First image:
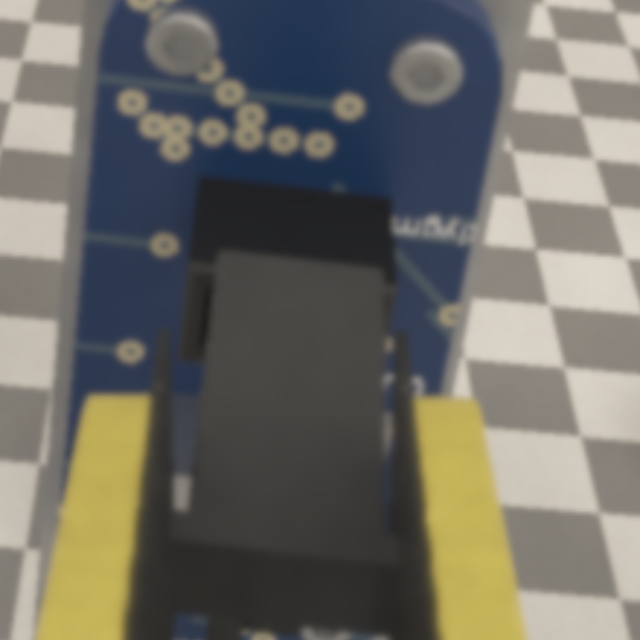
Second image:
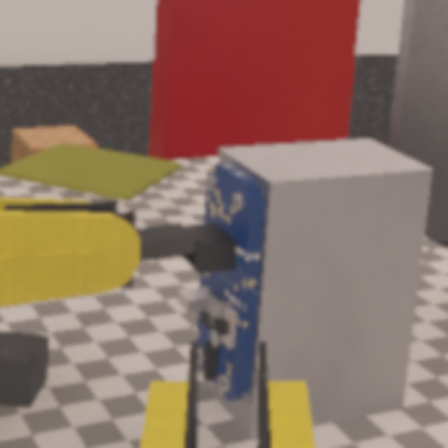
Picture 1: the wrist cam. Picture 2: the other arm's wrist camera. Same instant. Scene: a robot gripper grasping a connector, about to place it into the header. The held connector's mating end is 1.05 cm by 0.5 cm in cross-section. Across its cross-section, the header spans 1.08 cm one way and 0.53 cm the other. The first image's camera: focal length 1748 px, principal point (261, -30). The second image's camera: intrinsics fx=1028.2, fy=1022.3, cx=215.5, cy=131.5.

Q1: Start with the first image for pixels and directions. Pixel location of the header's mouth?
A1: (285, 327)
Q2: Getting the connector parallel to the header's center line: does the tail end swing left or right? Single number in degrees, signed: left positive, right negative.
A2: -1
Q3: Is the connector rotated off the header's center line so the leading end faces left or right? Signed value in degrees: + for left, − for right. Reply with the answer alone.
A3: -1
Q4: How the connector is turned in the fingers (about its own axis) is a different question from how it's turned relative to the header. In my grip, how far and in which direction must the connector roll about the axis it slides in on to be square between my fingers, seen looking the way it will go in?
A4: 6° counterclockwise
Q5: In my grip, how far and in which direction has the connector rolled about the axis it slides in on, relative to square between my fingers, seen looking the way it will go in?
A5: 6° clockwise
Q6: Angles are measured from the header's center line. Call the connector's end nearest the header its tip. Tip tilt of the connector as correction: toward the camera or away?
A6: As correction, the tip should be tilted 4° away from the camera.
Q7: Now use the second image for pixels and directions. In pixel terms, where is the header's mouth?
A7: (187, 249)
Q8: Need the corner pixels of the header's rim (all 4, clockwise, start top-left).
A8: (180, 232), (196, 247), (195, 267), (179, 251)
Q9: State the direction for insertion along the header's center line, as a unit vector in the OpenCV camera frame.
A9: [0.91, -0.05, 0.41]
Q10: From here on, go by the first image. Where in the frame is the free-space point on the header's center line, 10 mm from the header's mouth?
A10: (282, 433)
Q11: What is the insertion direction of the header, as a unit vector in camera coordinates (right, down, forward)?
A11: [0.03, -0.44, 0.90]
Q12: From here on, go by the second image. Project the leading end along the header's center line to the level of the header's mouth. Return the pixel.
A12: (188, 236)
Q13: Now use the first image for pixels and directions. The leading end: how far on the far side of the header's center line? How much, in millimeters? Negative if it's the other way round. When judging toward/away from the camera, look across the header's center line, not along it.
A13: -4
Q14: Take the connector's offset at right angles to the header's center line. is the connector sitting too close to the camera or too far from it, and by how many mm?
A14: too close to the camera, 4 mm
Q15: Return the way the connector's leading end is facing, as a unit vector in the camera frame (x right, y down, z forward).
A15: [0.06, -0.50, 0.86]
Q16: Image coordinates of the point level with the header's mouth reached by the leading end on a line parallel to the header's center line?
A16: (297, 283)
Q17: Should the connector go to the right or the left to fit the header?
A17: It should go to the left.
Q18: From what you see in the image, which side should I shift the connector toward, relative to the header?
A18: The left
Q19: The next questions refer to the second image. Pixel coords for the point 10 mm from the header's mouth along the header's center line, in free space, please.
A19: (150, 253)
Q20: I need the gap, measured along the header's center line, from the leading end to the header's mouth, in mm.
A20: 0 mm
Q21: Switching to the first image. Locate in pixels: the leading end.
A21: (297, 286)
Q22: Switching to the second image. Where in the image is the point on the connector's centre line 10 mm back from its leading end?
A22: (150, 243)
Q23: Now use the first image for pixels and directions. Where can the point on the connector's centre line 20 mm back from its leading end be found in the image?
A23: (283, 533)
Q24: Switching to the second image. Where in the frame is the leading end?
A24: (187, 237)
